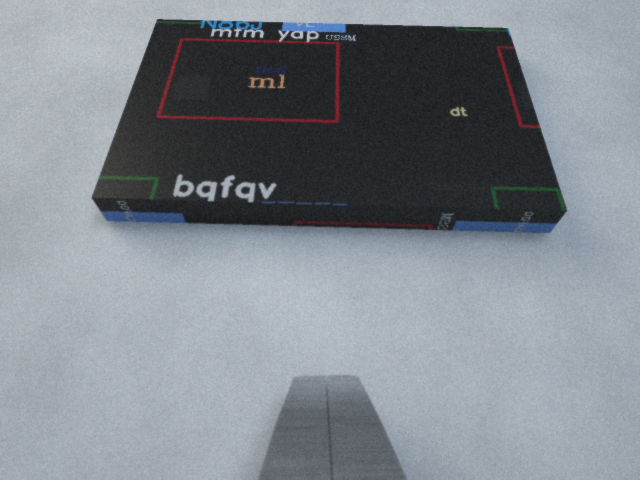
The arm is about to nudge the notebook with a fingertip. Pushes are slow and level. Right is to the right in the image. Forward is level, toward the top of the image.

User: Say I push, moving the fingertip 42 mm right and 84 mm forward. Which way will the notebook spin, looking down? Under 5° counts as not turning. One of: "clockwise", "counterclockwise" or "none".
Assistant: counterclockwise

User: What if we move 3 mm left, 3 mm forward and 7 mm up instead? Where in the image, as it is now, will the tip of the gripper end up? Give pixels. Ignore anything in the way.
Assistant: (312, 361)

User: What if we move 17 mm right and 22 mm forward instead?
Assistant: (390, 296)

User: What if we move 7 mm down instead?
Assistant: (325, 392)
